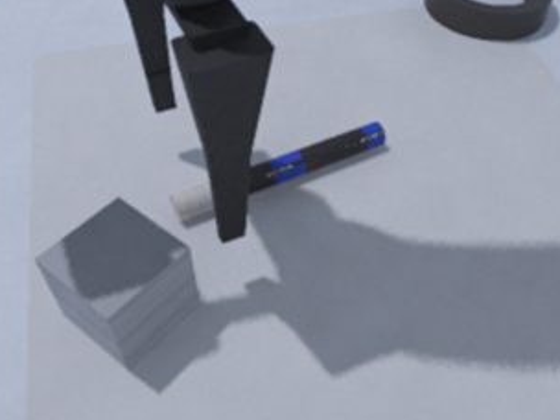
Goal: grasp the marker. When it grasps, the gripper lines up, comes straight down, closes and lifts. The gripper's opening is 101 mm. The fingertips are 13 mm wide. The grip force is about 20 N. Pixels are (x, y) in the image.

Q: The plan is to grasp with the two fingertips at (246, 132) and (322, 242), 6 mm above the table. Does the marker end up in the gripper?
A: Yes.
